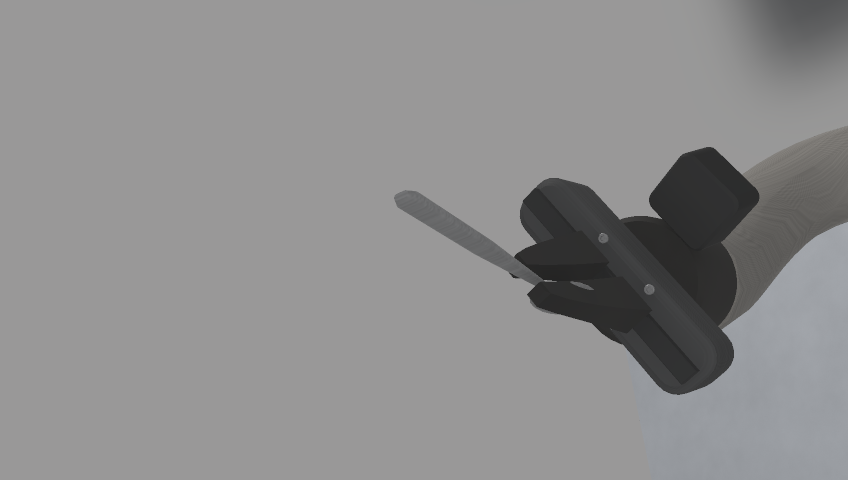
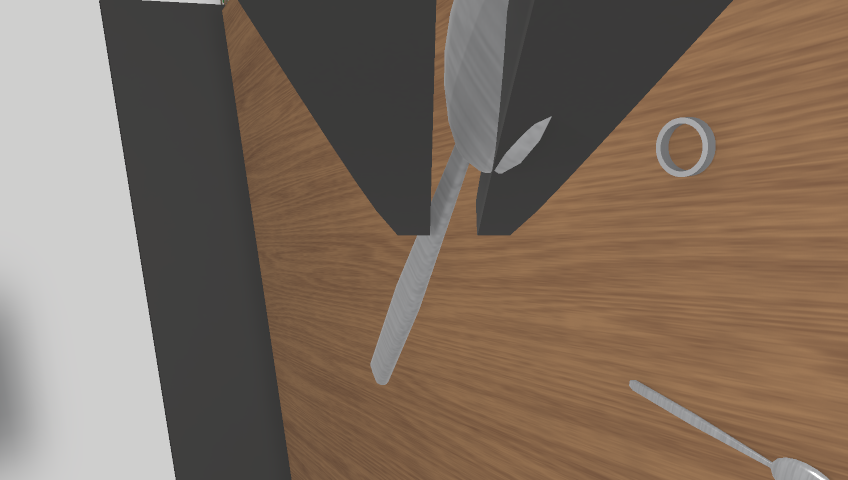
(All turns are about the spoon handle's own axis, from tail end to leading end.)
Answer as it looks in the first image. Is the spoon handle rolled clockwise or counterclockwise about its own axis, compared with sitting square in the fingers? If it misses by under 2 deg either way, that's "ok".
Clockwise
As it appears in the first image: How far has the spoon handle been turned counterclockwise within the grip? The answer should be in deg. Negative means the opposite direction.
-23.8
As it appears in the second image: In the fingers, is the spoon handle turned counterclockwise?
Yes
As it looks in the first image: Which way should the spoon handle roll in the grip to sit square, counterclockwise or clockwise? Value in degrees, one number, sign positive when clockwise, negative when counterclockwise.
-23.8
